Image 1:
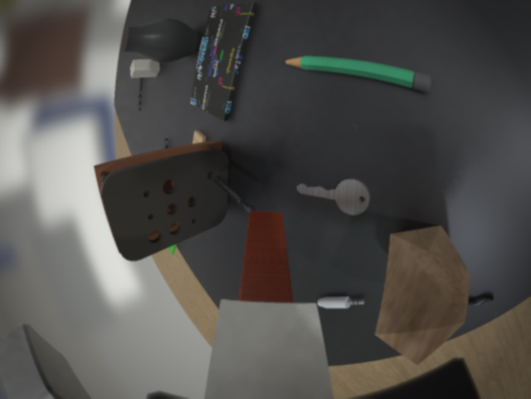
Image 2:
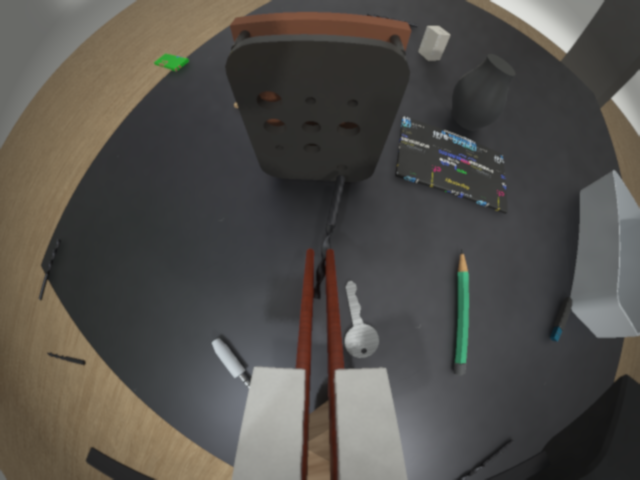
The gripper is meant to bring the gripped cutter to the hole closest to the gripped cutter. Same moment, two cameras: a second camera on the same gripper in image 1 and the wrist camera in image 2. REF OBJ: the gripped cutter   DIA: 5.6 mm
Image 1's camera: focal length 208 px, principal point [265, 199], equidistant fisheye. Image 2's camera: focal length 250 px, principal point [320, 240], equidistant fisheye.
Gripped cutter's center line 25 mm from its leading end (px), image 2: [333, 211]
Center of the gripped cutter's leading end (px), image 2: [340, 177]
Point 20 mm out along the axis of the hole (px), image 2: [341, 194]
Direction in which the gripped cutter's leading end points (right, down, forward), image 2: [0.20, -0.93, 0.31]
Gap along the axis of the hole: 7.5 mm
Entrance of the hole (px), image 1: [211, 175]
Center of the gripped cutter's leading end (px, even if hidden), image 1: [216, 179]
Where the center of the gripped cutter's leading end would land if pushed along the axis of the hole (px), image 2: [341, 167]
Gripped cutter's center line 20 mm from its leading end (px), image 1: [229, 191]
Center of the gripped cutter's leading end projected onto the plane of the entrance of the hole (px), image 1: [211, 176]
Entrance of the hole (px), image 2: [342, 167]

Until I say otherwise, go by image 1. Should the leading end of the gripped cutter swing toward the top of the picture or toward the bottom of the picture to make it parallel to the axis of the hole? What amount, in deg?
Down, 9°

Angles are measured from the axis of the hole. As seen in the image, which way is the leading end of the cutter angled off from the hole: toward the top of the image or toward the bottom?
top
